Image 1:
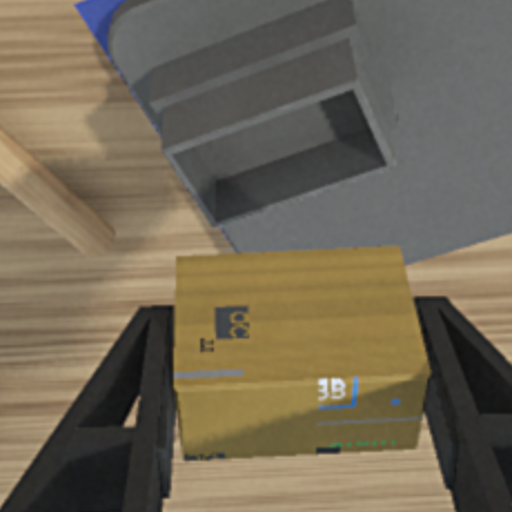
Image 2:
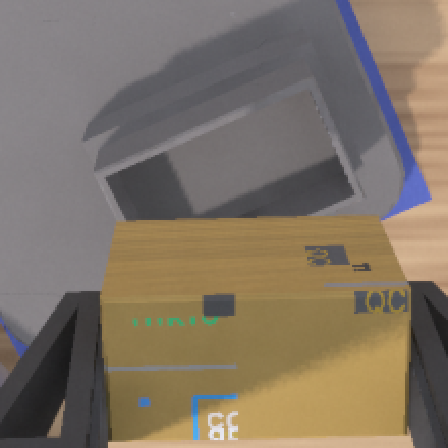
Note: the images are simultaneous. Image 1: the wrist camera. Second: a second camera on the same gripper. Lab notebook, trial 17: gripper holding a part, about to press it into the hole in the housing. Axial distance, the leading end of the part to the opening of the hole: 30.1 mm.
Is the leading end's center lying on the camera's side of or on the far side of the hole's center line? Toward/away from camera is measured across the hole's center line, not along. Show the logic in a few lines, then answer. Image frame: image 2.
Image 2: leading end at (247, 279), hole at (230, 186)
Image 1: leading end at (287, 287), hole at (280, 160)
Let g be the gap along the axis, d the offset away from image 2's camera, and s the offset to the right in image 2
s ≈ 0.4 mm
In image 2 it looks 11.4 mm out along the axis: 0.33 g + 0.94 d = 11.4
In image 1 it looks 18.4 mm out along the axis: 0.65 g - 0.76 d + 0.04 s = 18.4
Solving: g = 30.1 mm, d = 1.6 mm
Answer: far side

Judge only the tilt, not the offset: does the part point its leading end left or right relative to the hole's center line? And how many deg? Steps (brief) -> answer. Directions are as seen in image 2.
Leading end at (247, 279)
20 mm back along its center line: (255, 359)
If it were straight, that would be at (259, 358)
The difference has a component of 4.2 px left
At about 9.69 px/mm, that's 4.2 / 9.69 = 0.4 mm
Its rear end leans asin(0.4 / 20) = 1° that way, so its leading end points right
Answer: right, 1°

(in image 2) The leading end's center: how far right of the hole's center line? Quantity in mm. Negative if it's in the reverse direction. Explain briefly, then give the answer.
Leading end at (247, 279), hole at (230, 186)
Gap along the axis ≈ 30.1 mm
Pushed straight in, it lands at (234, 196)
Its miss has a component of 2.8 px right
Scale that way ≈ 6.75 px/mm
Offset = 2.8 / 6.75 = 0.4 mm
Answer: +0.4

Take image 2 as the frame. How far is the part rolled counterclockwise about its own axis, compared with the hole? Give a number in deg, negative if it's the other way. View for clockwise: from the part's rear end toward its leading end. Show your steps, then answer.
Across its leading end, its midline runs from (123, 282) to (371, 276)
Matched to the hole, that would run from (135, 325) to (362, 231)
So it's rolled about 23° clockwise
Answer: -23
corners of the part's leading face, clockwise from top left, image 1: (179, 256), (395, 245), (386, 316), (186, 326)
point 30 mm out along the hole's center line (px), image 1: (291, 294)
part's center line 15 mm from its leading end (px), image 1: (296, 373)
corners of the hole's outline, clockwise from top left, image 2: (104, 177), (308, 87), (355, 195), (155, 279)
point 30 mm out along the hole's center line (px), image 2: (242, 267)
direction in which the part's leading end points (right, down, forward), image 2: [0.01, -0.26, 0.97]
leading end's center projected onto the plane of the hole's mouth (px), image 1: (276, 153)

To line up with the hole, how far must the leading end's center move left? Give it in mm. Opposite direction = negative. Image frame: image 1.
-0.5
